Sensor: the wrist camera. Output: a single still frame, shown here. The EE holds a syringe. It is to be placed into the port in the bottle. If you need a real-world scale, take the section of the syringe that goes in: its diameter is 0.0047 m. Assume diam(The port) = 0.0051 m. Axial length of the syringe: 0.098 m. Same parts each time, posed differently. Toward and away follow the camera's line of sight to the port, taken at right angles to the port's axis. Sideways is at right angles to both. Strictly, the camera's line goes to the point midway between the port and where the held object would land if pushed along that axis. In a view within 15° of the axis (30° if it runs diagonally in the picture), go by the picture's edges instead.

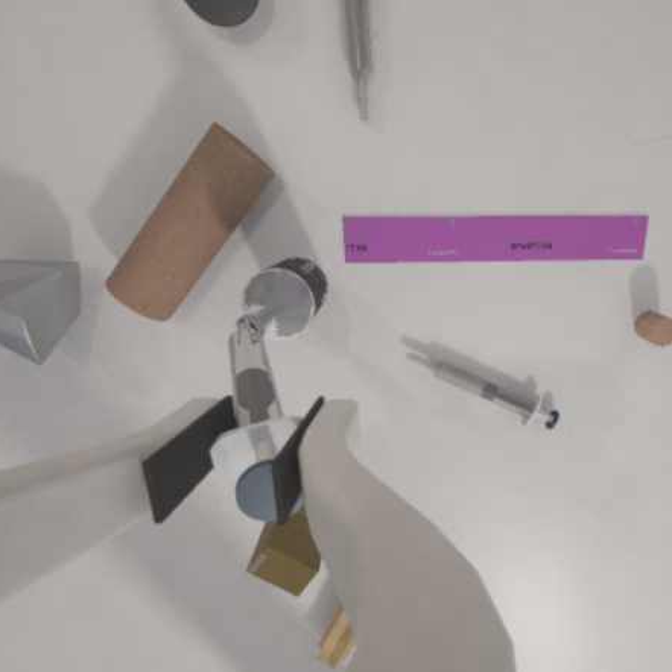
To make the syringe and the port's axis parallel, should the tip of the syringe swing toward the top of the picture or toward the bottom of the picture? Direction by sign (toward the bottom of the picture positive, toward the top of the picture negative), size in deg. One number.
6
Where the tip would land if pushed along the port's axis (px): (246, 322)

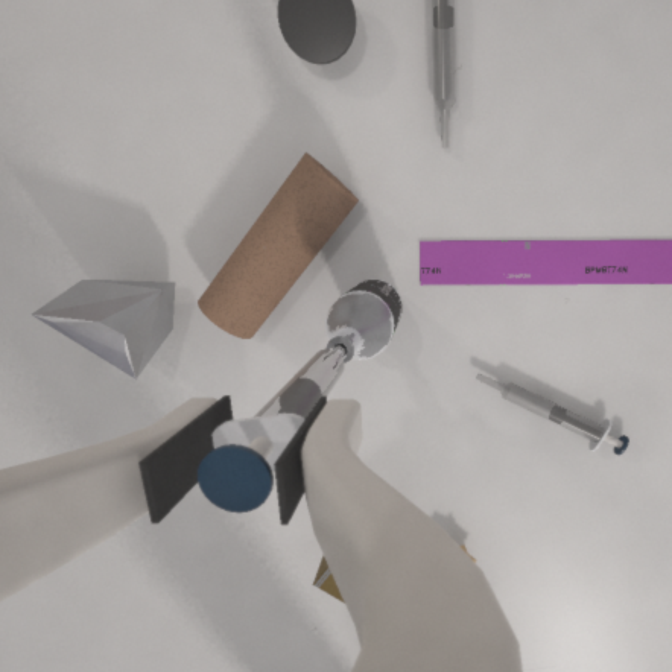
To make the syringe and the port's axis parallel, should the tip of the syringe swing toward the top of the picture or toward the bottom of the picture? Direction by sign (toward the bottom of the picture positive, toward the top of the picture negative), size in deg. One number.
0
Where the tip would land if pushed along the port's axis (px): (340, 350)

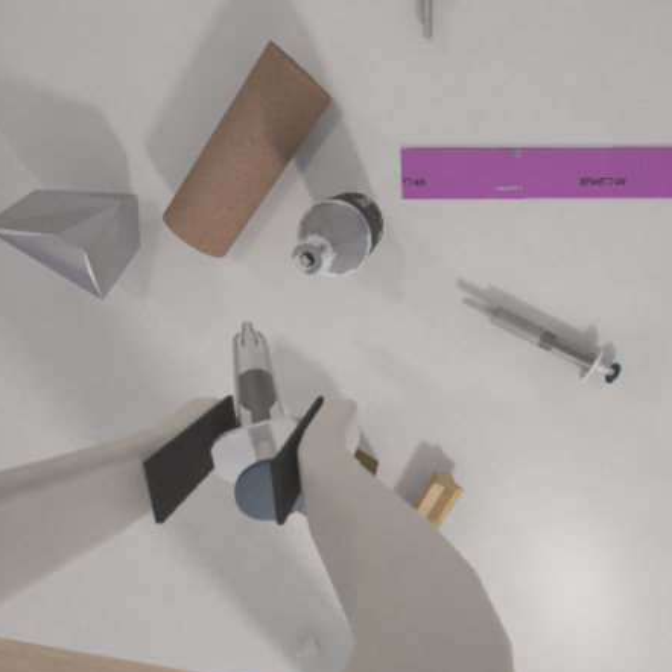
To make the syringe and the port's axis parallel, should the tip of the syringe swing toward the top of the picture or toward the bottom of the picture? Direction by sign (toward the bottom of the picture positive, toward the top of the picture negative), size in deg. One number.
2
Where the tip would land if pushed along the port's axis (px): (253, 321)

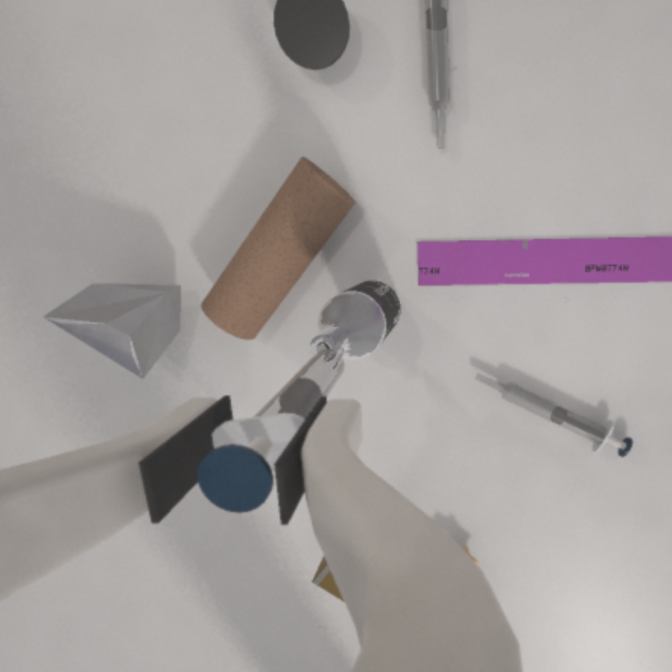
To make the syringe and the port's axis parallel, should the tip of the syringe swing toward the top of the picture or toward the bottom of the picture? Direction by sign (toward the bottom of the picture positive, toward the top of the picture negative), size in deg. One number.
0
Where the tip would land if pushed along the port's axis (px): (341, 348)

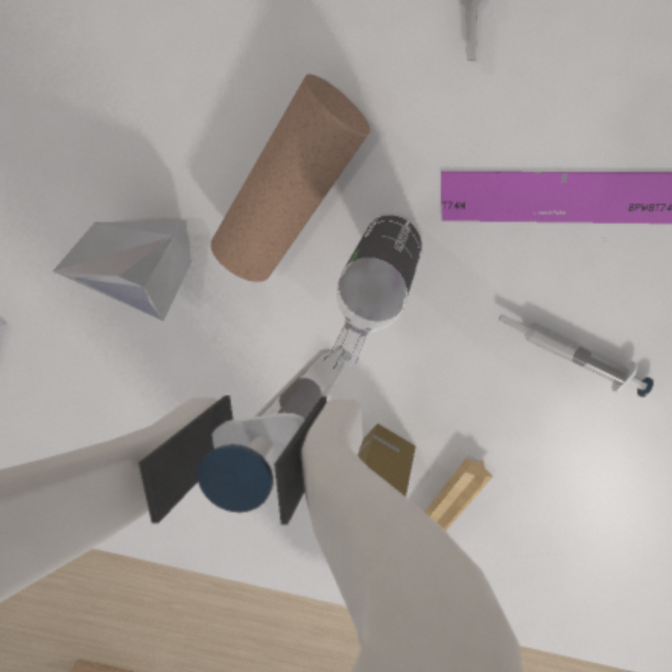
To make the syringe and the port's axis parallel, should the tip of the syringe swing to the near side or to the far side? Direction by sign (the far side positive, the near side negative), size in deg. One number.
-20
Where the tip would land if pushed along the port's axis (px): (340, 349)

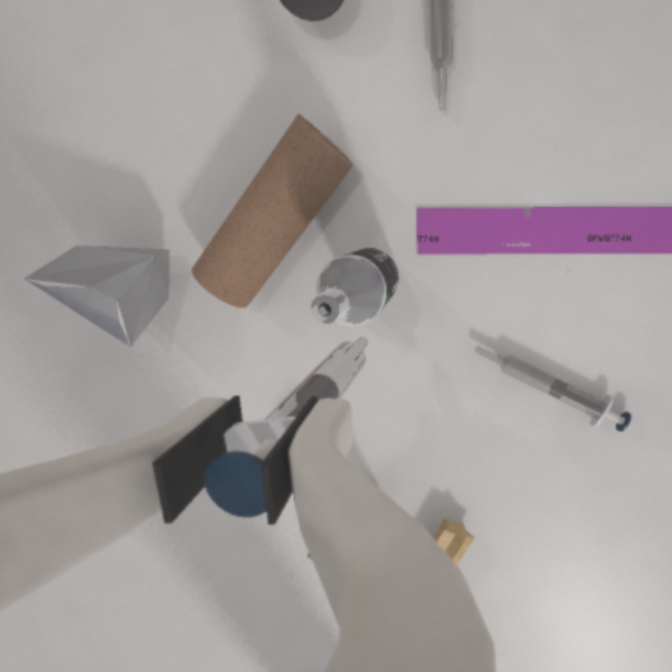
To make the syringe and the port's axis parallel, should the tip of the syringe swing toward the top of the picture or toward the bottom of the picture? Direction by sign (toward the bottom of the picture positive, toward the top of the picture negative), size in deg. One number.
2
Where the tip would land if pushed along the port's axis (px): (363, 340)
